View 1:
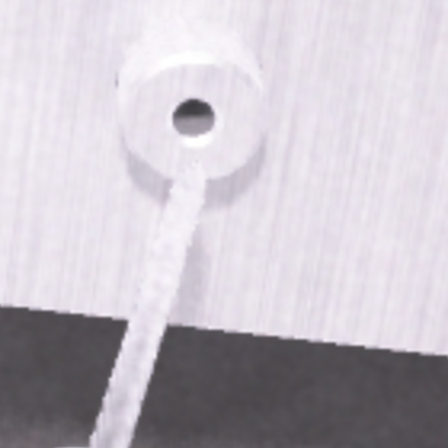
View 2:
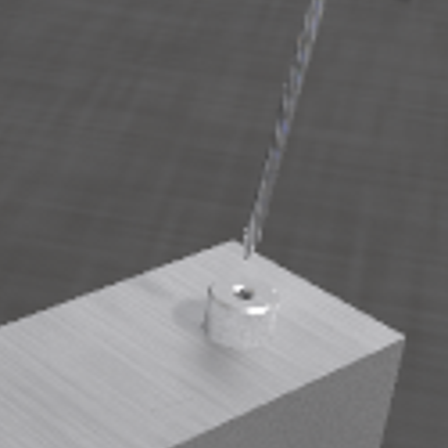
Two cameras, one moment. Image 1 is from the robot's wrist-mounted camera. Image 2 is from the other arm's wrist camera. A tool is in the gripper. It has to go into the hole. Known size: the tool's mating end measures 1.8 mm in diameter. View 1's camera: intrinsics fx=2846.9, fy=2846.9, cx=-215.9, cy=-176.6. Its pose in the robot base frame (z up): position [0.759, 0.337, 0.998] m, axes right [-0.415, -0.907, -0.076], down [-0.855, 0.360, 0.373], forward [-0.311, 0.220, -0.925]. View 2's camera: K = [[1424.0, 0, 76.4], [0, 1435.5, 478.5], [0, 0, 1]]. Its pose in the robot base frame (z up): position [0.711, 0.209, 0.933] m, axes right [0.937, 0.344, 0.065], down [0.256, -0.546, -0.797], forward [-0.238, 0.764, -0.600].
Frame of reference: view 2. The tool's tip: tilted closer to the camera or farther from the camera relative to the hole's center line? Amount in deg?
9° closer
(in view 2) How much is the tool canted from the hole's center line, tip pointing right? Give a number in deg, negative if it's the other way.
-7
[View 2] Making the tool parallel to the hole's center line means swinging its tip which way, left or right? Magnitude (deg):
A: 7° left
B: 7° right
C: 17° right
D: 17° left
B
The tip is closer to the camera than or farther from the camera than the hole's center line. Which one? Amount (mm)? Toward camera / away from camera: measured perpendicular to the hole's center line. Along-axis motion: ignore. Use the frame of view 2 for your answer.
0.3 mm farther
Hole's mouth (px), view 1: [194, 121]
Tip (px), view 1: [197, 161]
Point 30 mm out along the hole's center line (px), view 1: [229, 415]
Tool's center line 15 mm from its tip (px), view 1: [155, 296]
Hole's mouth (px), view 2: [243, 292]
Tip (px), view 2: [245, 260]
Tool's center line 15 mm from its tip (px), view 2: [279, 136]
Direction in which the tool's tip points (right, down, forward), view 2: [-0.20, 0.86, 0.47]
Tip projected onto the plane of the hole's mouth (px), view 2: [240, 290]
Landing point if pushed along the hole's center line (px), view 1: [193, 128]
